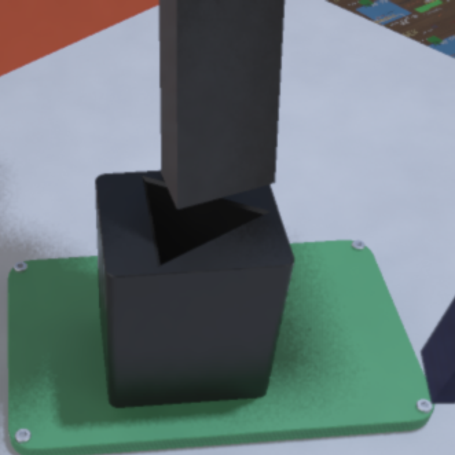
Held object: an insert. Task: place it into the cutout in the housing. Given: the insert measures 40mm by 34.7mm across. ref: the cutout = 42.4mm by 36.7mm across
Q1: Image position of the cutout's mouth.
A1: [190, 216]
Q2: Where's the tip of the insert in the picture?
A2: [204, 187]
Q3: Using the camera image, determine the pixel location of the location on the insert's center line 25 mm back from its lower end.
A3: [205, 107]
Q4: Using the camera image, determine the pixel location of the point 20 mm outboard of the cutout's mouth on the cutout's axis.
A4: [193, 165]
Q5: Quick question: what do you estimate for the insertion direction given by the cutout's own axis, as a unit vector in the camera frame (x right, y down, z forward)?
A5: [0.01, 0.64, 0.77]
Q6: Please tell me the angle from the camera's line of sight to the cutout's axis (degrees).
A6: 51
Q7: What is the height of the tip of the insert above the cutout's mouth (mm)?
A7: 7
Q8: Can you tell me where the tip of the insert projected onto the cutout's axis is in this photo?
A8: [191, 198]
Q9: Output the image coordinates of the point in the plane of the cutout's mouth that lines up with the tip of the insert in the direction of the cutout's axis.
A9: [202, 205]
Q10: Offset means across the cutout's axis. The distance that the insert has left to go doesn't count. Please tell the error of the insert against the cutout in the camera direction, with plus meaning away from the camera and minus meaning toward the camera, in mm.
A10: +6 mm
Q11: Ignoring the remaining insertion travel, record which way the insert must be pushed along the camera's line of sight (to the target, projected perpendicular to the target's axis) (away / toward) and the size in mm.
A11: Toward, 6 mm
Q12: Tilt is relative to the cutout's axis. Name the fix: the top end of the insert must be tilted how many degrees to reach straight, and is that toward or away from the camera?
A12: 21 degrees toward the camera
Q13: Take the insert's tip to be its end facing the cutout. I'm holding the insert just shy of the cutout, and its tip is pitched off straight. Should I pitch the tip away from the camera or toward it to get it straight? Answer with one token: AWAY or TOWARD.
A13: AWAY
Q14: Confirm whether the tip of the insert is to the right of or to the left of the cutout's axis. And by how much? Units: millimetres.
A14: 4 mm right
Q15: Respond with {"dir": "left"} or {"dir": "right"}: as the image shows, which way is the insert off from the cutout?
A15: {"dir": "right"}
